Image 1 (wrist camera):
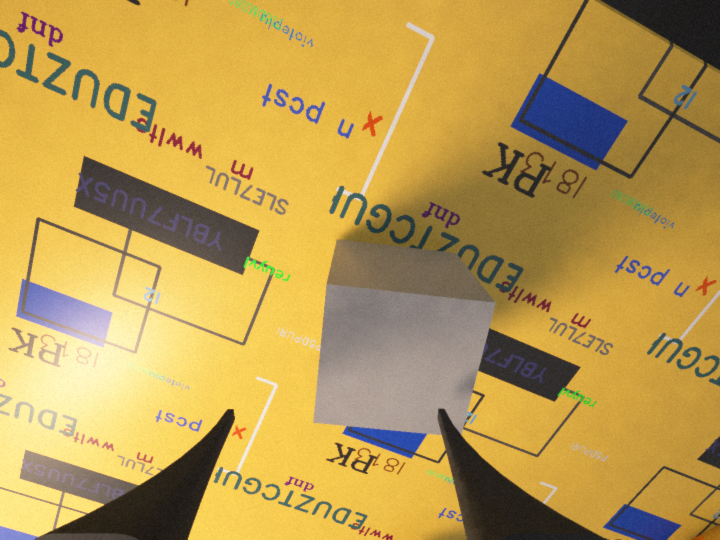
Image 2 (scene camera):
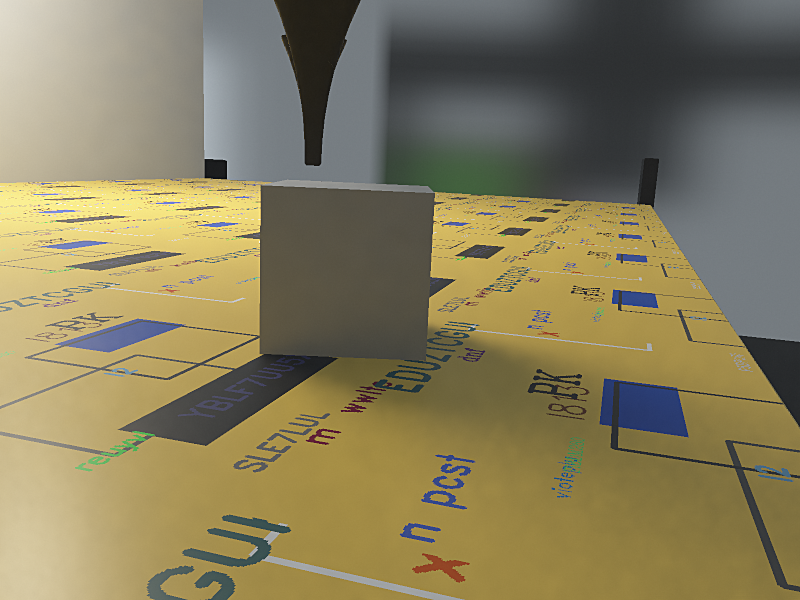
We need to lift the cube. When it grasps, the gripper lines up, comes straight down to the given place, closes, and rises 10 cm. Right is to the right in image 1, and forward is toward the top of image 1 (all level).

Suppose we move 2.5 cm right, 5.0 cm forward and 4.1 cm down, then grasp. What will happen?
It slips out as the fingers close.

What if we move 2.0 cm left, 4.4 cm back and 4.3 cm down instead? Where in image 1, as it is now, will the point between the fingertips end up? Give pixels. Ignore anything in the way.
(304, 425)

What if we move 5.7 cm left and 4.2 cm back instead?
(201, 495)
